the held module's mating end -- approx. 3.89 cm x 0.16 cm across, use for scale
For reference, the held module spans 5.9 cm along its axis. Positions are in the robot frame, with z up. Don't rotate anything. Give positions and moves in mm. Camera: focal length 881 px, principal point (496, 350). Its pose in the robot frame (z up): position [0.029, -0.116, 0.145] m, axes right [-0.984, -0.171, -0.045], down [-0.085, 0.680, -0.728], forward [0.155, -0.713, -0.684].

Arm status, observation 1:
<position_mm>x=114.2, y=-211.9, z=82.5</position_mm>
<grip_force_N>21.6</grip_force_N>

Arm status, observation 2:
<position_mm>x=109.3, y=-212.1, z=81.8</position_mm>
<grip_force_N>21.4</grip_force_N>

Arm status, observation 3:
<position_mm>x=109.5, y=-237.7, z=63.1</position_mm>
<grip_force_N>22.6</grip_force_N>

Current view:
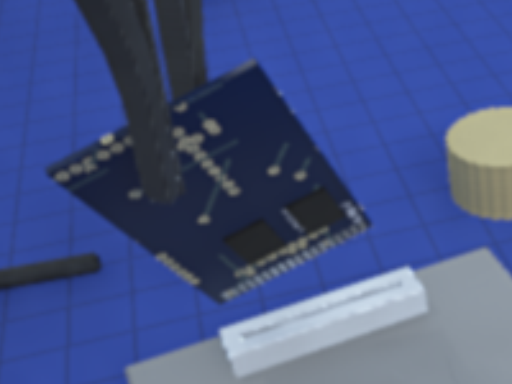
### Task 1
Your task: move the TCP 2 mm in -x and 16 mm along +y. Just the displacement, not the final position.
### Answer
x=-2.0, y=16.0, z=0.0
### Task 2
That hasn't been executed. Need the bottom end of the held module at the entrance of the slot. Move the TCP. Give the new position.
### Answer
x=106.4, y=-239.8, z=48.3
